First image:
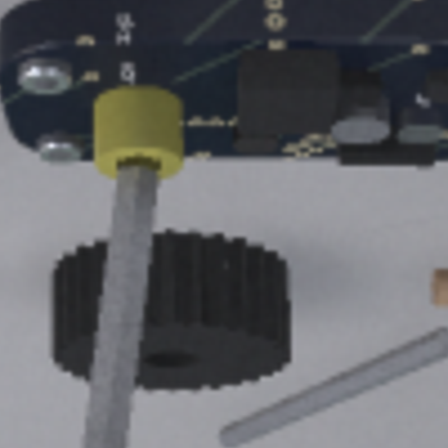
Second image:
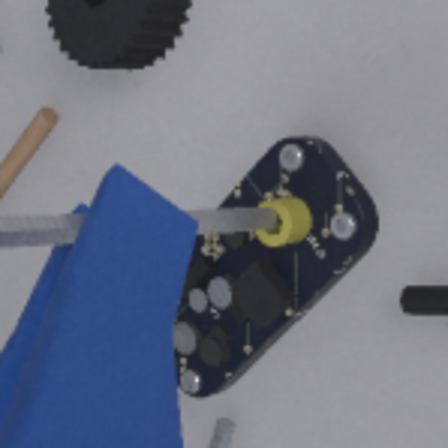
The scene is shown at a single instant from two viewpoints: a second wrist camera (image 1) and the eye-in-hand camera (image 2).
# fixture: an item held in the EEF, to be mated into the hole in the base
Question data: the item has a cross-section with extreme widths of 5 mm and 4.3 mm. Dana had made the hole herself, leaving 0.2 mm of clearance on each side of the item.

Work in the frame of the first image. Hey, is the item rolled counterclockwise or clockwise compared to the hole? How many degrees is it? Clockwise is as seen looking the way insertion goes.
Can't tell exactly from this view: probably between 10 degrees clockwise and 19 degrees counterclockwise. I'd look again from closer, or from another side.

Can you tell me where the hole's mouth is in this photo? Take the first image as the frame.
[139, 165]

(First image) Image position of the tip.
[138, 173]

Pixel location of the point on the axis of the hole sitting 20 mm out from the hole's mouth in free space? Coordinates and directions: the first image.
[141, 346]

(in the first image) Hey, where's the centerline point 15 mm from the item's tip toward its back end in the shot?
[122, 305]

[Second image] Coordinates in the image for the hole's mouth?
[272, 223]

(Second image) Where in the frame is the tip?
[267, 218]

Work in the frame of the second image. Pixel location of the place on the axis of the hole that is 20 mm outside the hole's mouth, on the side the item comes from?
[207, 233]

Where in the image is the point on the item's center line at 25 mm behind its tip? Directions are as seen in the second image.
[196, 222]

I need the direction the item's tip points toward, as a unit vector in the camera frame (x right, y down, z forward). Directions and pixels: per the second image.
[0.37, 0.07, 0.92]

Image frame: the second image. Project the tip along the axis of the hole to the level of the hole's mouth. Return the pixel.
[268, 218]

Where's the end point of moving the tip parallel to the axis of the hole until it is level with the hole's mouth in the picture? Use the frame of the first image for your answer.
[138, 169]

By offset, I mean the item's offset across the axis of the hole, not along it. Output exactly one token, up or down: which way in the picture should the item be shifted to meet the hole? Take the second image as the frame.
down

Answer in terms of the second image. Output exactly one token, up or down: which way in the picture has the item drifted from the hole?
up
